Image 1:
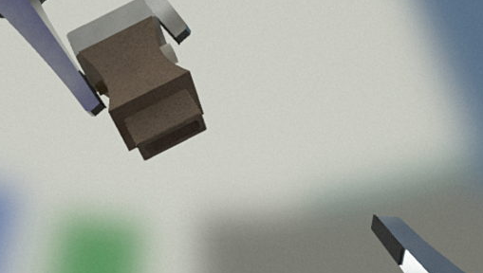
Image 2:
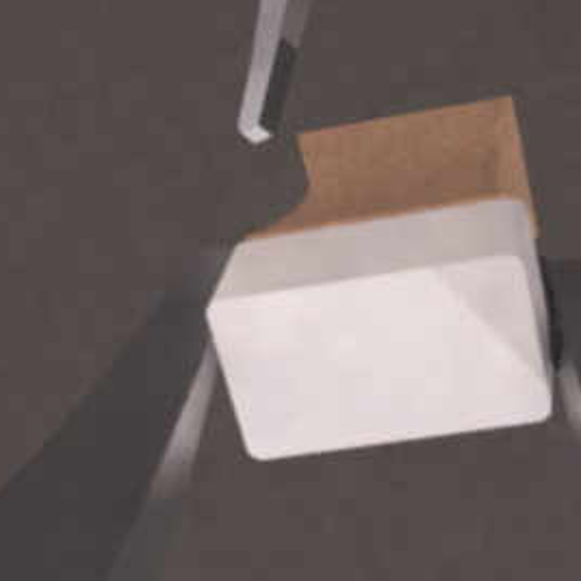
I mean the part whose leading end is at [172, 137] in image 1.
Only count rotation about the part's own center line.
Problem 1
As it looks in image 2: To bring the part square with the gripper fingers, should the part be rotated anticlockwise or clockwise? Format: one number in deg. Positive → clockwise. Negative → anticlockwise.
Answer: 14.0

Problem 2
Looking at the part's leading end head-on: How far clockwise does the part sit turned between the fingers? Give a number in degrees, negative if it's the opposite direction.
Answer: 14.0

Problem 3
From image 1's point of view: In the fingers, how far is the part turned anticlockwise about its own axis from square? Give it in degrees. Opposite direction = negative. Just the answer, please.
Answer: -14.0

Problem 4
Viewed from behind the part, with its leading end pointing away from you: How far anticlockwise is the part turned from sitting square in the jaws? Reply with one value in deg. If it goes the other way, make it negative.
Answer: 14.0
